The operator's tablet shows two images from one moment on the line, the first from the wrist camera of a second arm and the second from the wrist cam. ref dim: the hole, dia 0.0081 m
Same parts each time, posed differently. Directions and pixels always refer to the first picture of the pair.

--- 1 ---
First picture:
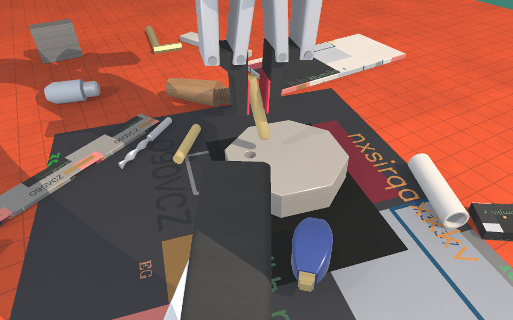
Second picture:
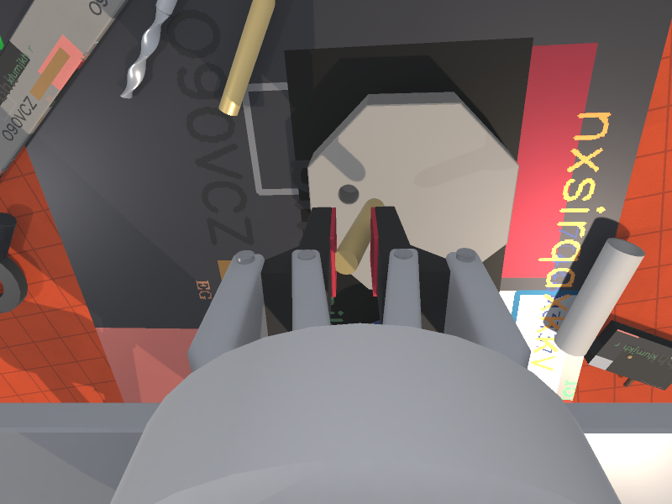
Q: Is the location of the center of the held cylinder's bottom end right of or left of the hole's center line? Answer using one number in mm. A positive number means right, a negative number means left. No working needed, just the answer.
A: 10.6
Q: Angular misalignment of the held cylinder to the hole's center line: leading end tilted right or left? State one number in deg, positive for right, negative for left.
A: 11

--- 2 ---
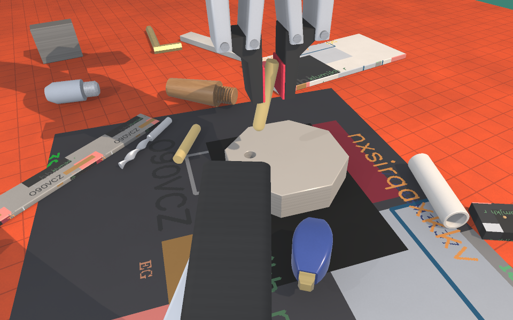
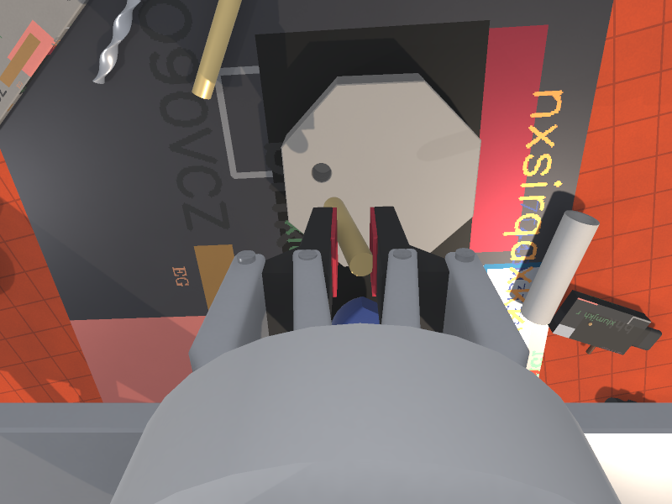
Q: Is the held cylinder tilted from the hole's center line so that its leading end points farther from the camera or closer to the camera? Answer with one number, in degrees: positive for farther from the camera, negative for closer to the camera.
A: -3
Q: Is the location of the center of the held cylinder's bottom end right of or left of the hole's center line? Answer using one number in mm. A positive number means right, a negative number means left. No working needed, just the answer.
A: 5.6
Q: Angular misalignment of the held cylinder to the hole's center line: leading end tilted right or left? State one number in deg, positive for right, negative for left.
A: -12

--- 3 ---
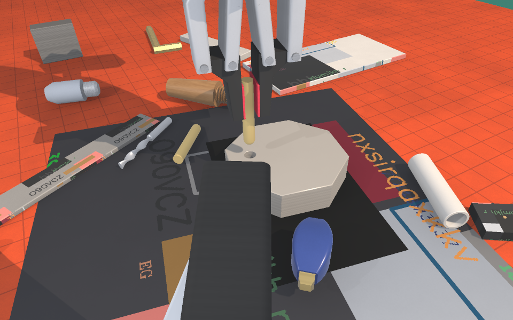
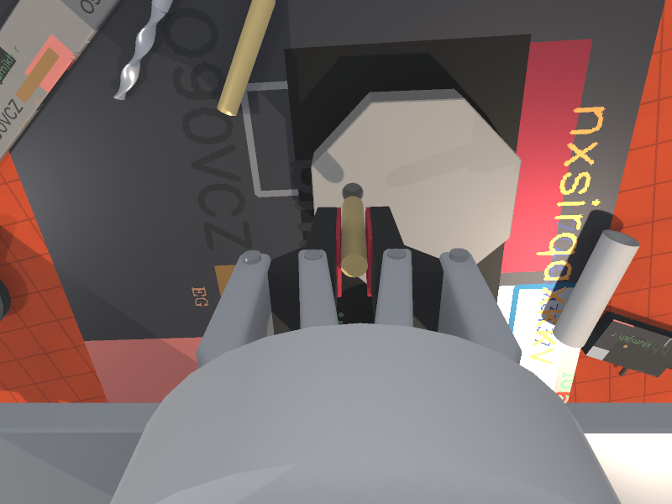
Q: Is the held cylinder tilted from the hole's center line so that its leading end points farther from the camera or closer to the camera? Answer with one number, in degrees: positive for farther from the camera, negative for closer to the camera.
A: 0
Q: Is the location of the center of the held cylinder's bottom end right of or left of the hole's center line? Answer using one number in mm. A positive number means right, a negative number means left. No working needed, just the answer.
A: 0.0
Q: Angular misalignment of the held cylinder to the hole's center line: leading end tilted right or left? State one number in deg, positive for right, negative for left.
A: 0

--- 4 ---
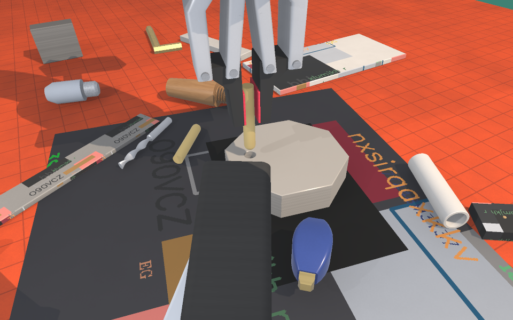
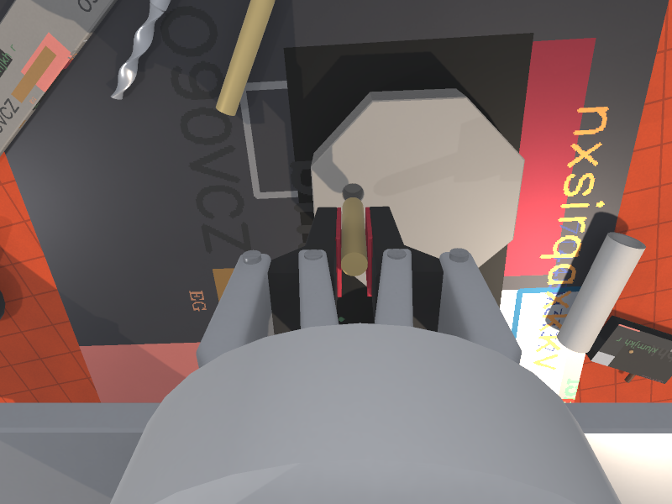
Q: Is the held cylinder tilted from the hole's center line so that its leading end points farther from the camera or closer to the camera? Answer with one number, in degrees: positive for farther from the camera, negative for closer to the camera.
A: 0
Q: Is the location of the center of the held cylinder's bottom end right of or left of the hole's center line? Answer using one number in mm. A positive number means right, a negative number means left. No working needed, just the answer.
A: 0.2
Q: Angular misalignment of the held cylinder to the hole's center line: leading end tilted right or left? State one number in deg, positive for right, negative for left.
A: 0
